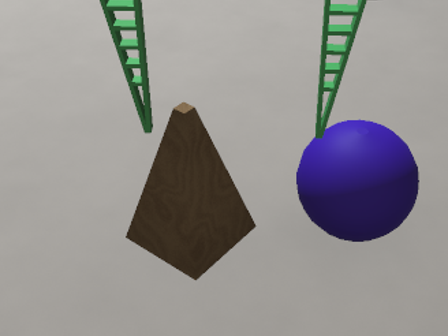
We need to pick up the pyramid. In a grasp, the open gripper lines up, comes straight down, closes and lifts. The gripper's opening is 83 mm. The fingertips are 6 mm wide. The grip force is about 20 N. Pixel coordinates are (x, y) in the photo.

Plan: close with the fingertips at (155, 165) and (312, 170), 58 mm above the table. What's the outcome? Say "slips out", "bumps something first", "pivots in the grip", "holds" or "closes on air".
slips out
